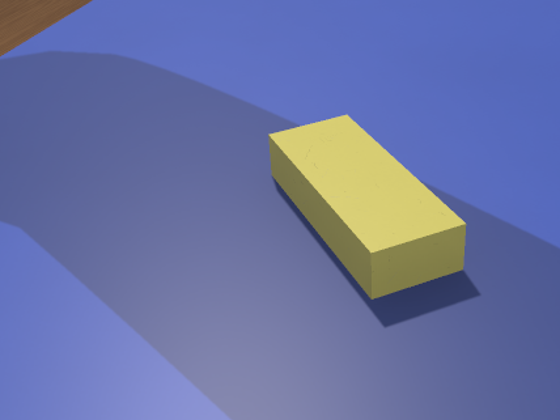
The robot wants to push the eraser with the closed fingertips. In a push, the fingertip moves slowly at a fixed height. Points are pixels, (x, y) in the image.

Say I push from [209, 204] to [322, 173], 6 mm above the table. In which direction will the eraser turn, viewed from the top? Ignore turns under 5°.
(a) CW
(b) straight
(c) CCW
a
